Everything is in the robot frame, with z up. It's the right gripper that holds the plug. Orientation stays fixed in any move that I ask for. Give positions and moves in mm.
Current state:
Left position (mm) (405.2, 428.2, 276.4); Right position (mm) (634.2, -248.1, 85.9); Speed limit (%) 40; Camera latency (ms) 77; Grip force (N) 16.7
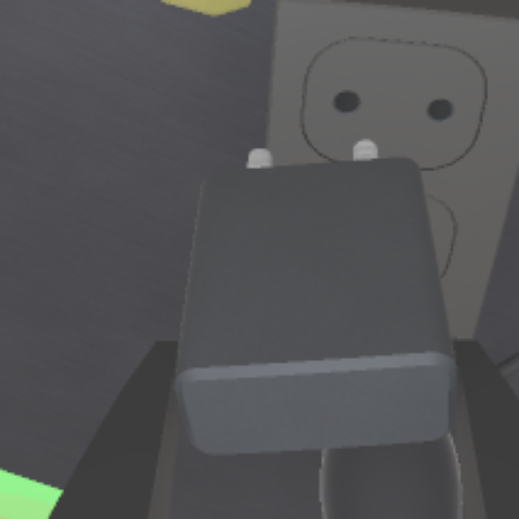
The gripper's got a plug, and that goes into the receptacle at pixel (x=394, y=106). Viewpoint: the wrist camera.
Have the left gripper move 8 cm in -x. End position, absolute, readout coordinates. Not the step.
(325.2, 428.2, 276.4)
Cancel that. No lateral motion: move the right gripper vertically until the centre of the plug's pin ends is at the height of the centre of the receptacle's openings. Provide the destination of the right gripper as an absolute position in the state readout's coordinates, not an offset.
(634.2, -248.1, 66.0)
